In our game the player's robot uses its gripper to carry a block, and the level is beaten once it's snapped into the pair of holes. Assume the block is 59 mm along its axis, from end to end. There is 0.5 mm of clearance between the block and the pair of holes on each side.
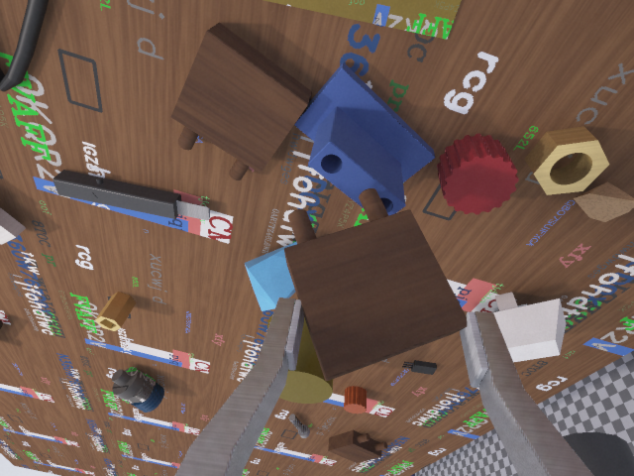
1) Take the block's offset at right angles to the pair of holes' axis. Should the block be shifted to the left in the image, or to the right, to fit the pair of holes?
It should be shifted to the right.
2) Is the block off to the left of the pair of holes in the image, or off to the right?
It's off to the left.
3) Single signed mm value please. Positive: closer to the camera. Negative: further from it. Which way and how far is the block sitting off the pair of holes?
-1.6
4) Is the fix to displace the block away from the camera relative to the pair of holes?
No
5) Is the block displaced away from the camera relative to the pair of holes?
Yes
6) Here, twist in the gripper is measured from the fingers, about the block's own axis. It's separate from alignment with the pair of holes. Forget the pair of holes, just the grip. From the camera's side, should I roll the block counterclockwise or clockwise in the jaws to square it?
counterclockwise
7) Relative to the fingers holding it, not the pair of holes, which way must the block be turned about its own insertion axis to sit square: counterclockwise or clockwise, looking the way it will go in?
Counterclockwise
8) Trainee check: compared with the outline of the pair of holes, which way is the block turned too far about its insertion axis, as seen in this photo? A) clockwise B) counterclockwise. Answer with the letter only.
B
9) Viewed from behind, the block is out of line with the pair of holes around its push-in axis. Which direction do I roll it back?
Clockwise
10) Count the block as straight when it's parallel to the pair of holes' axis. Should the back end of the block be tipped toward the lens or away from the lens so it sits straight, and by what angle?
Toward the lens, 24°
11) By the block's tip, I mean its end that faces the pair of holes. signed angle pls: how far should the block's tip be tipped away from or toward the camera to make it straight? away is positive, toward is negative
+24°
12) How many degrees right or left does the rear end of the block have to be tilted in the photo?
26° left.
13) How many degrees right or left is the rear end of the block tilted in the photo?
26° right.
